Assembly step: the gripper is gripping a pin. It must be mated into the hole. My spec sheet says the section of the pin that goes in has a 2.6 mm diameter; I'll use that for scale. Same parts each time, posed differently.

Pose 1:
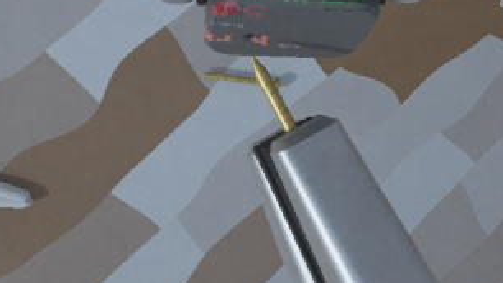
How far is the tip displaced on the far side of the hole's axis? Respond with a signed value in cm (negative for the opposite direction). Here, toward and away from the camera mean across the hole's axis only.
-0.1
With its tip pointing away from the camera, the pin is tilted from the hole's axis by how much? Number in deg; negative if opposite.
-21.8

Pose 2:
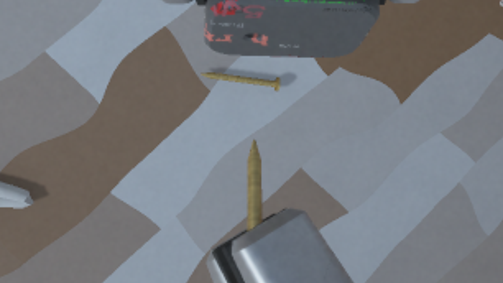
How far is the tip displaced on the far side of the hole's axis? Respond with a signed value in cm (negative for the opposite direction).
0.0
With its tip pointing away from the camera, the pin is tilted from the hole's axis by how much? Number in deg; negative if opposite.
0.0
